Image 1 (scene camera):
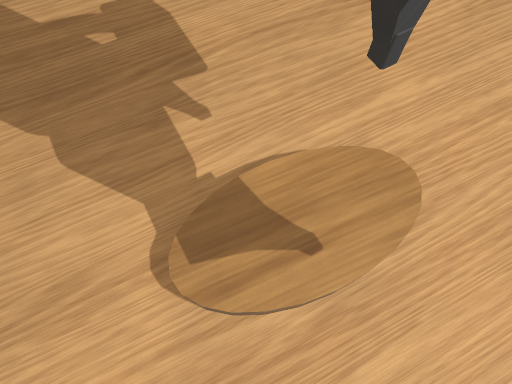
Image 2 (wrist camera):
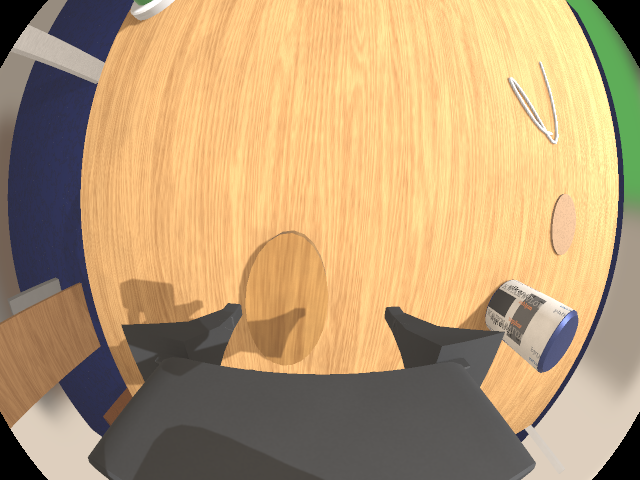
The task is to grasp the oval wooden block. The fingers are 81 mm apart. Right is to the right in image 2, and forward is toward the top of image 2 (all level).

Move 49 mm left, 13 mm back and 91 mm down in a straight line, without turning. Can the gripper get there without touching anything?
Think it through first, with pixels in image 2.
Path of the gripper's tip: (313, 313) to (263, 277)
Height above the table: 88 mm to -4 mm
After 82 mm, a finger hits the oval wooden block at (325, 287).
Answer: No
